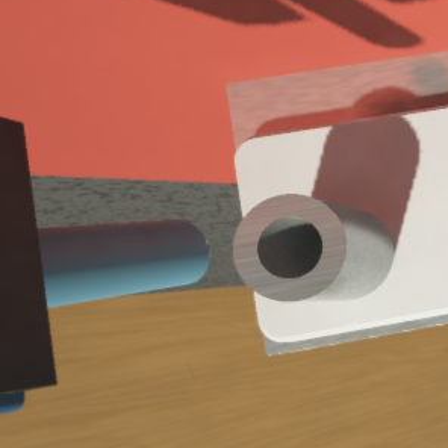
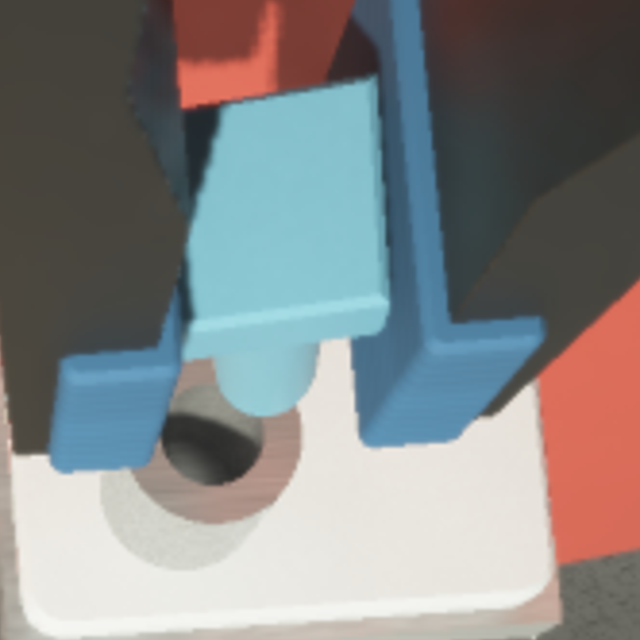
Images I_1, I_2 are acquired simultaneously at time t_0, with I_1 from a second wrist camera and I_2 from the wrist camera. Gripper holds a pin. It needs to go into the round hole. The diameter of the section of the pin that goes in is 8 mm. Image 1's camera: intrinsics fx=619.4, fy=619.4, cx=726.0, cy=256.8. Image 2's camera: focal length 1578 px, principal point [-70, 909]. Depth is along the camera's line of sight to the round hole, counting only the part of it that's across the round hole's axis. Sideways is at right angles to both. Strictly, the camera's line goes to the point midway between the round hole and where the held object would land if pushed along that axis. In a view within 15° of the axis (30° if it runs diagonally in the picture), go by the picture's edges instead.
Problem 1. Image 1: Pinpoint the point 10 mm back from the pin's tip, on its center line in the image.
[95, 261]
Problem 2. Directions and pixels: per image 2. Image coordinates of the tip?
[266, 367]
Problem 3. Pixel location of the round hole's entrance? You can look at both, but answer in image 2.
[212, 434]
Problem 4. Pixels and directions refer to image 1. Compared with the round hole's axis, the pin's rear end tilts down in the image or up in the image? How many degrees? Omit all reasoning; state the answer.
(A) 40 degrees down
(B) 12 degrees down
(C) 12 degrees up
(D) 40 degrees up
B
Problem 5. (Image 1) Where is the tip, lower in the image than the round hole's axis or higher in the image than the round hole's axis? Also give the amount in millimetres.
lower, 1.9 mm
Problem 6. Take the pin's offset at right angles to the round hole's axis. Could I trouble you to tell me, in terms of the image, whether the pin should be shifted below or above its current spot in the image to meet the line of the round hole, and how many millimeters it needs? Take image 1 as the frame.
Above, 1.9 mm
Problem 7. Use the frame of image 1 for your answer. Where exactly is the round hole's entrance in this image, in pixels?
[290, 247]
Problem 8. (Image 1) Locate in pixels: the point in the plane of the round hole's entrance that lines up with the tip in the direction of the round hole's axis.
[292, 260]
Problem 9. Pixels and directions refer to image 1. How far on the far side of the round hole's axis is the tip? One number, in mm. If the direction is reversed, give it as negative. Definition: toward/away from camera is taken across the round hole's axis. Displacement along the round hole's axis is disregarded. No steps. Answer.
-0.6
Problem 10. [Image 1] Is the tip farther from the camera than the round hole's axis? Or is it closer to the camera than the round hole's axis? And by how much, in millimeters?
closer, 0.6 mm
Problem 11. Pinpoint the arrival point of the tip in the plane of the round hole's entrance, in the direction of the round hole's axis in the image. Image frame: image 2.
[214, 455]
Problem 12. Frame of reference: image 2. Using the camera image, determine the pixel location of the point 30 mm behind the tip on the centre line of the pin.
[268, 255]
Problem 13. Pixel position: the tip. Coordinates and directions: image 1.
[187, 251]
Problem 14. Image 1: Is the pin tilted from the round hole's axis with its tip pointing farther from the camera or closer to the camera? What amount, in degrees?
closer, 11 degrees
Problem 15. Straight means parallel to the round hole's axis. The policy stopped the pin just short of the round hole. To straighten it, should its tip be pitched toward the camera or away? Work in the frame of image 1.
Its tip should be pitched away from the camera.
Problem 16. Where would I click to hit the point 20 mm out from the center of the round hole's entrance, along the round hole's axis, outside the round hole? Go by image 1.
[188, 235]
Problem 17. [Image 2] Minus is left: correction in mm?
-1.1 mm
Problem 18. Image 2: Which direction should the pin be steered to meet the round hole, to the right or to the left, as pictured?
It should be steered to the left.
